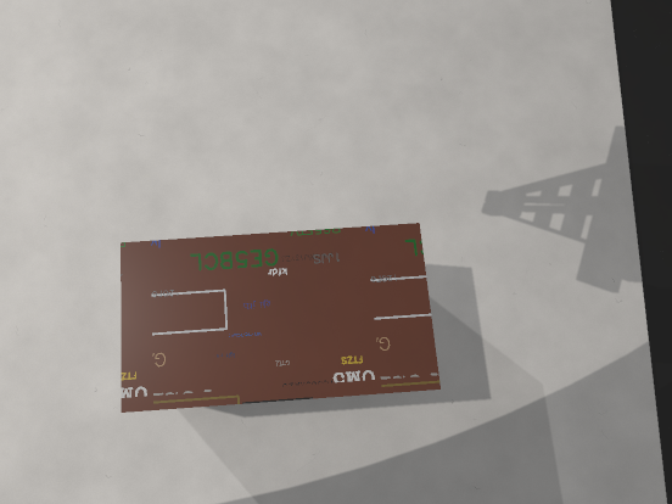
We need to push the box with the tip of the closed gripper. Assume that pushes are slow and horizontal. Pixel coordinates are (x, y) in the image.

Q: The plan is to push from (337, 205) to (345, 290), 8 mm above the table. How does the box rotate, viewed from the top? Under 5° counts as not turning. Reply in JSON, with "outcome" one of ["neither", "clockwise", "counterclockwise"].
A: {"outcome": "clockwise"}
